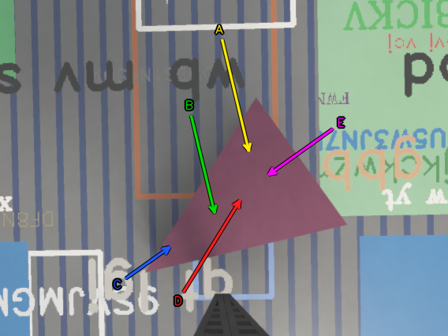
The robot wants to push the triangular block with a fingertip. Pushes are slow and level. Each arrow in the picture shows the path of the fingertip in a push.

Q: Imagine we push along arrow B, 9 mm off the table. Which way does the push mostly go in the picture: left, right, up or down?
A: down

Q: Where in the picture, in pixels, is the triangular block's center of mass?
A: [243, 197]

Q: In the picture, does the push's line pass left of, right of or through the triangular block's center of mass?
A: Left of it

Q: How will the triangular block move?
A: It slides, and turns counterclockwise by about 25° (seen from above).
